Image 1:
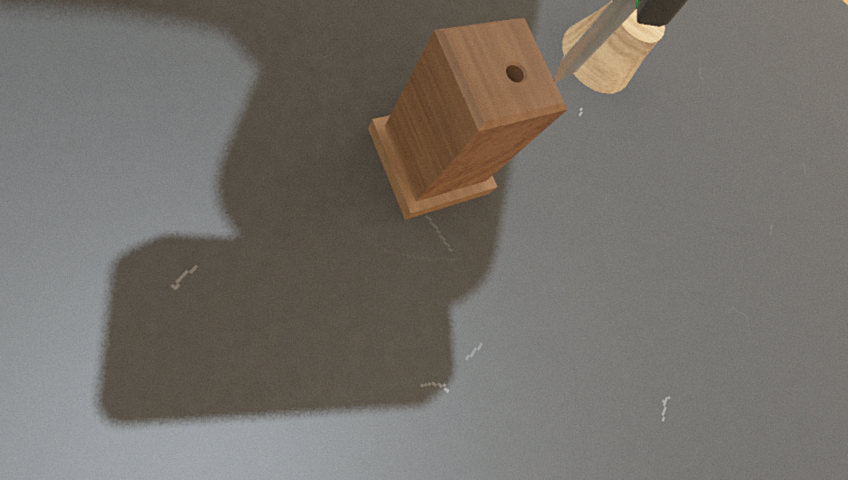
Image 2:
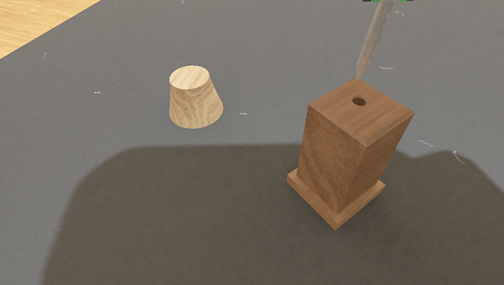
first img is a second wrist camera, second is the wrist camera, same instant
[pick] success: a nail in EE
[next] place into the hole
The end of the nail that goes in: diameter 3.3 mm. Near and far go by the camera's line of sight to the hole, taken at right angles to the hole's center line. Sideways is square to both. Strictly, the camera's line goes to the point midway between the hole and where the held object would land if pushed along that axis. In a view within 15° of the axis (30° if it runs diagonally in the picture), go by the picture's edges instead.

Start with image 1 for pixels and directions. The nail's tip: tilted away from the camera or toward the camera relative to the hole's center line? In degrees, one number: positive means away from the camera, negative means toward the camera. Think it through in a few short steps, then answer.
If it were straight, the nail would be seen about 48° from end-on
It's seen about 45° from end-on
Its tail end leans 48 - 45 = 3° toward the camera, so its tip points away from the camera
=> 3
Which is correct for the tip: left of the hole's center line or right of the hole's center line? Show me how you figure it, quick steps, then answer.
Tip at (554, 81), hole at (516, 72)
Gap along the axis ≈ 2.2 mm
Pushed straight in, it lands at (547, 87)
Its miss has a component of 33.9 px right
Scale that way ≈ 5.53 px/mm
Offset = 33.9 / 5.53 = 6.1 mm
=> right
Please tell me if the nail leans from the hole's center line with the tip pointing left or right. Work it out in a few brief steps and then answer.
Tip at (554, 81)
10 mm back along its center line: (586, 45)
If it were straight, that would be at (589, 45)
The difference has a component of 2.0 px left
At about 6.26 px/mm, that's 2.0 / 6.26 = 0.3 mm
Its tail end leans asin(0.3 / 10) = 2° that way, so its tip points right
=> right
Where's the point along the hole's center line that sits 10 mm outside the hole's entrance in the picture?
(546, 35)
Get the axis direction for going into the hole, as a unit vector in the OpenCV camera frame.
[-0.32, 0.28, 0.90]
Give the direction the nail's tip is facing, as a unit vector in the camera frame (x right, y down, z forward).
[-0.27, 0.26, 0.93]
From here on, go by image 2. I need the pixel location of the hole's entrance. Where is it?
(359, 100)
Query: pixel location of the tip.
(357, 79)
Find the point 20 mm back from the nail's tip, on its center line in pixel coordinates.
(383, 11)
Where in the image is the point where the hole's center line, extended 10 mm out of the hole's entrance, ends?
(370, 69)
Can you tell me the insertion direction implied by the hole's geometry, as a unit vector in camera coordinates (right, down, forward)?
[0.02, 0.66, 0.75]
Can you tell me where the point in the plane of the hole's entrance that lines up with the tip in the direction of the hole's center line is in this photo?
(355, 85)
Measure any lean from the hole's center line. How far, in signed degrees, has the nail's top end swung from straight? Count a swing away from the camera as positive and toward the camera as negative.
-2°
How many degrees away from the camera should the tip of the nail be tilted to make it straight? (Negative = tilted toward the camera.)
-2°
